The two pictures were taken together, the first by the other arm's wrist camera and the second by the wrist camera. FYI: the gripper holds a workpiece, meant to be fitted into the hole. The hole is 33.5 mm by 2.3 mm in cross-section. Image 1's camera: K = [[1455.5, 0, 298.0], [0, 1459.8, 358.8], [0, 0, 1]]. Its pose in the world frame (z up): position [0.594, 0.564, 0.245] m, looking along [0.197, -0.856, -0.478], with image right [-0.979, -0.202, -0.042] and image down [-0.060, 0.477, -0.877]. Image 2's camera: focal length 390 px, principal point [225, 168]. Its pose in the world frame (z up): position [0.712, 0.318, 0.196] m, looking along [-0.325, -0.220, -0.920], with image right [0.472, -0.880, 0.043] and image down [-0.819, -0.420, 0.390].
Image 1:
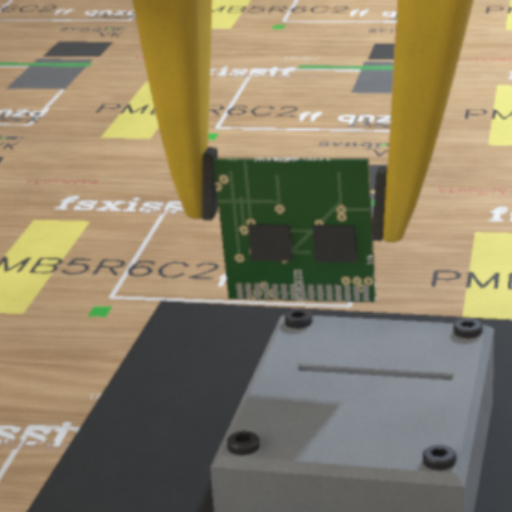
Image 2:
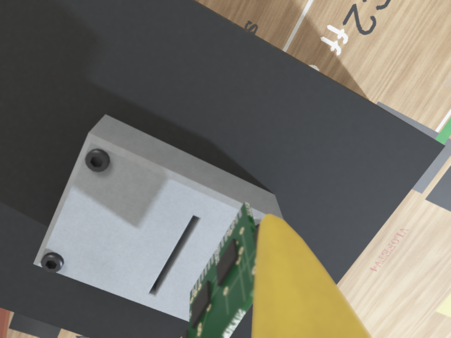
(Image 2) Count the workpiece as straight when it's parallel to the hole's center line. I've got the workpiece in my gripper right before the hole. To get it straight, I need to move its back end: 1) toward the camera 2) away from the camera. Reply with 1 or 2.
2
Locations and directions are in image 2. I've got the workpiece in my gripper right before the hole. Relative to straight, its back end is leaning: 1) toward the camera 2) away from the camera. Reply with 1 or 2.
1
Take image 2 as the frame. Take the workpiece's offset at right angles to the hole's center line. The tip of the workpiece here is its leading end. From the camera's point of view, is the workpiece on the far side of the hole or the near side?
The near side
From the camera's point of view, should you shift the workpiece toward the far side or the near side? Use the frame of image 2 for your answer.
The far side
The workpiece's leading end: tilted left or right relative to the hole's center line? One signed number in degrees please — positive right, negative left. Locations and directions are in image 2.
-1
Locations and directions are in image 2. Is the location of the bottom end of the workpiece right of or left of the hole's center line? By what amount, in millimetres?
14 mm right
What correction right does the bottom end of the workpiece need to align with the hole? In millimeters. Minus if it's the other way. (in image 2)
-14
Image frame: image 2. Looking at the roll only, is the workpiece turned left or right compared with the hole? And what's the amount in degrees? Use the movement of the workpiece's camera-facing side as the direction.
0°
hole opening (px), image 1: [374, 372]
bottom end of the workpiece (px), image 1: [301, 299]
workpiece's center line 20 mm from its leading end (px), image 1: [294, 214]
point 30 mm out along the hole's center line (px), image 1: [372, 244]
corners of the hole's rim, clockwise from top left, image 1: [299, 364], [452, 374], [451, 379], [297, 369]
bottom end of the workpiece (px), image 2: [218, 249]
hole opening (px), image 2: [173, 257]
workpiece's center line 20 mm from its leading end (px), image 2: [222, 297]
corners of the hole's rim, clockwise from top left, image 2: [193, 215], [199, 218], [154, 295], [148, 293]
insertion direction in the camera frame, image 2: [-0.04, -0.39, 0.92]
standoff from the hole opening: 13 mm
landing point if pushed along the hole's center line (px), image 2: [217, 225]
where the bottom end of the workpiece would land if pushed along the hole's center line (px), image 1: [304, 351]
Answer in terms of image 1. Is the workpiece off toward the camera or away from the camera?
away from the camera
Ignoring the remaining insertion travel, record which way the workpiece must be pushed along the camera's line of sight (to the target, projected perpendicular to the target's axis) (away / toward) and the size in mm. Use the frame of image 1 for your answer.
Toward, 10 mm
